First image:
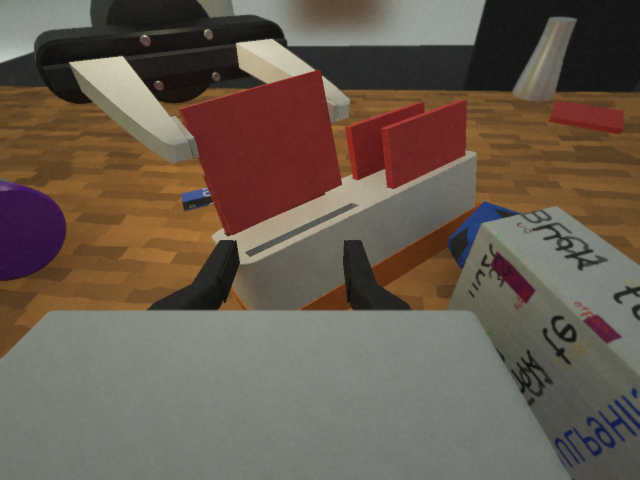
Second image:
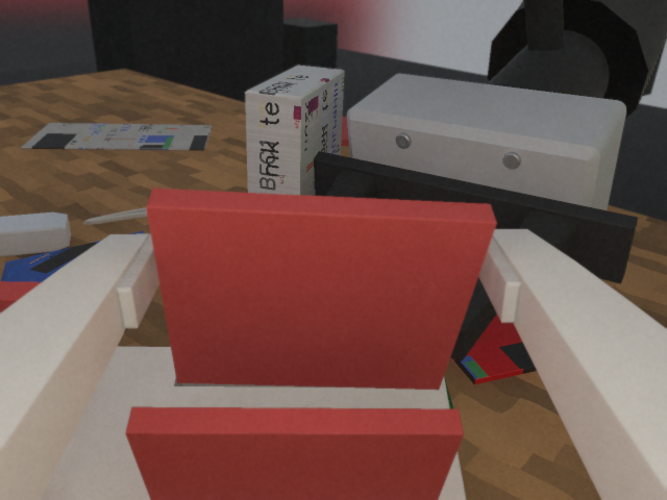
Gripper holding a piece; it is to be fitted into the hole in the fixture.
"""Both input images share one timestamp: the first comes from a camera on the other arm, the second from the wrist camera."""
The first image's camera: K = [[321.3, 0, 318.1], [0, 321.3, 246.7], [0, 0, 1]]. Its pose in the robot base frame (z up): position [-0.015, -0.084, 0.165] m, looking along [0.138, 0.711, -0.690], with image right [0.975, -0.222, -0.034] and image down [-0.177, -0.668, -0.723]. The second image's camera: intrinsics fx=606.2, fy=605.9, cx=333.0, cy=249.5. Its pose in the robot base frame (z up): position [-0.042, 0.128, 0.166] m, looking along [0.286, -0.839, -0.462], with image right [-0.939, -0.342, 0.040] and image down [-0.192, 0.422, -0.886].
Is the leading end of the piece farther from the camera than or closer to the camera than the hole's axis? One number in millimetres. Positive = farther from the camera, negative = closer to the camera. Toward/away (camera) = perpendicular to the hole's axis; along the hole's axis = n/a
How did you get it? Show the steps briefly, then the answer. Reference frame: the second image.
The second image: leading end at [310, 377], hole at [298, 376]
The first image: leading end at [289, 207], hole at [305, 227]
Let g be the gap along the axis, d the offset away from the second image's camera, and s the offset to the right in the second image
s ≈ 2.5 mm
In the second image it looks -0.2 mm out along the axis: 0.56 g + 0.83 d - 0.01 s = -0.2
In the first image it looks 10.4 mm out along the axis: 0.91 g - 0.38 d - 0.18 s = 10.4
Solving: g = 9.2 mm, d = -6.4 mm
Final answer: -6.4
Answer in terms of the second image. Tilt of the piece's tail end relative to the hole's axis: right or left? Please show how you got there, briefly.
Leading end at [310, 377]
30 mm back along its center line: [318, 282]
If it were straight, that would be at [313, 284]
The difference has a component of 4.6 px right
At about 5.5 px/mm, that's 4.6 / 5.5 = 0.8 mm
Its tail end leans asin(0.8 / 30) = 2° that way, so its leading end points left
Final answer: right
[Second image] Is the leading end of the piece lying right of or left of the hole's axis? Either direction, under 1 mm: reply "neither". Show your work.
Leading end at [310, 377], hole at [298, 376]
Gap along the axis ≈ 9.2 mm
Pushed straight in, it lands at [309, 400]
Its miss has a component of 11.0 px right
Scale that way ≈ 4.34 px/mm
Offset = 11.0 / 4.34 = 2.5 mm
Final answer: right
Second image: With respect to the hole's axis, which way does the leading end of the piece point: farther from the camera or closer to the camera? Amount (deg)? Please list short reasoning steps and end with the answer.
Leading end at [310, 377]
30 mm back along its center line: [318, 282]
If it were straight, that would be at [313, 284]
The difference has a component of 1.9 px farther from the camera
At about 4.06 px/mm, that's 1.9 / 4.06 = 0.5 mm
Its tail end leans asin(0.5 / 30) = 1° that way, so its leading end points closer to the camera
Final answer: 1° closer
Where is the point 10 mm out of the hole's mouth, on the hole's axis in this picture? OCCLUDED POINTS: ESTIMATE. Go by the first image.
[300, 206]
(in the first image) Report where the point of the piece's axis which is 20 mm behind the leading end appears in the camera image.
[276, 163]
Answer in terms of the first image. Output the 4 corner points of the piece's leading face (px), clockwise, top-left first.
[228, 232], [336, 183], [342, 184], [232, 235]
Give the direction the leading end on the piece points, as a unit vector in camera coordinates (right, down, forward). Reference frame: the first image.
[0.21, 0.84, 0.51]
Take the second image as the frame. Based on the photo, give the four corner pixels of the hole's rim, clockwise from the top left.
[178, 364], [417, 367], [420, 388], [173, 386]
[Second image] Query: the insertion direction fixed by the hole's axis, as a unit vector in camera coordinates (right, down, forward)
[-0.05, 0.71, 0.70]
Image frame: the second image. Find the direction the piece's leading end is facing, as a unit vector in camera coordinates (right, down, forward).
[-0.08, 0.72, 0.69]
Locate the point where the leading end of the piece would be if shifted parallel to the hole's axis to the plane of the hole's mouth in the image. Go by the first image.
[294, 225]
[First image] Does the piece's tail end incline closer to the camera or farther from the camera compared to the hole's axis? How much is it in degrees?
1° closer
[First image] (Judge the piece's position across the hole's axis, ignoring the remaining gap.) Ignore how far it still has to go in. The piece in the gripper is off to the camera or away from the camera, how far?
Away from the camera, 4.8 mm.
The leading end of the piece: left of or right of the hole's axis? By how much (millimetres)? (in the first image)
4.9 mm left
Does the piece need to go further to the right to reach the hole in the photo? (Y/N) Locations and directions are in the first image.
Y
